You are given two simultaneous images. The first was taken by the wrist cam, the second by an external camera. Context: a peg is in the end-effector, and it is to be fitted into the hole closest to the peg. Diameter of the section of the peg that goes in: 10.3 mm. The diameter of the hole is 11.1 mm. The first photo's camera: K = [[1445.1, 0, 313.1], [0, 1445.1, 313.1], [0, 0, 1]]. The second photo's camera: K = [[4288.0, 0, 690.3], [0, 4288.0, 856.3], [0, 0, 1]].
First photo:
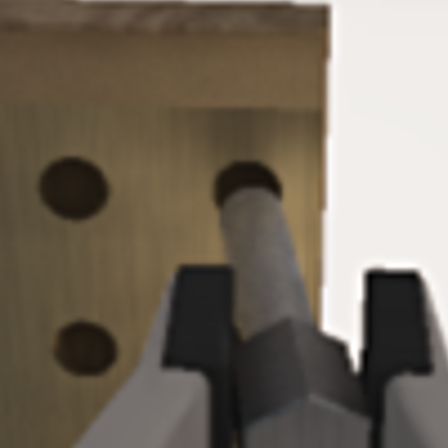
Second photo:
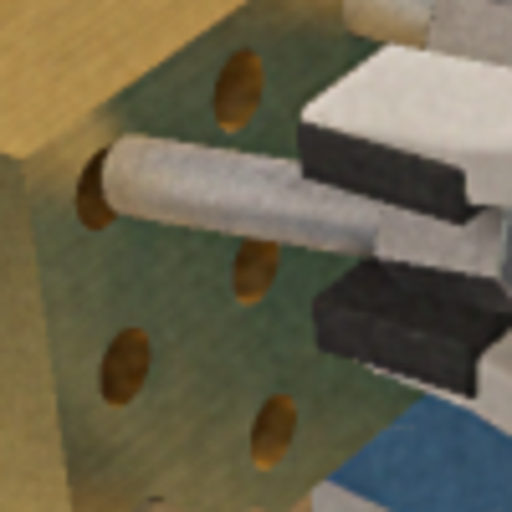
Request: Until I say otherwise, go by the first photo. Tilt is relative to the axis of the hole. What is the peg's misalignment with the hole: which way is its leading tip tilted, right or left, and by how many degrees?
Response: Left, 8 degrees

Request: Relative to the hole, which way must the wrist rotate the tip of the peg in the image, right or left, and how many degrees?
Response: Right, 8 degrees

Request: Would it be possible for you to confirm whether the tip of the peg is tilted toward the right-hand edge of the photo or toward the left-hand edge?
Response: It is tilted toward the left-hand edge.

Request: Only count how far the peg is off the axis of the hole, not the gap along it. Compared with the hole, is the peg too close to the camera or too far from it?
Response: Too far
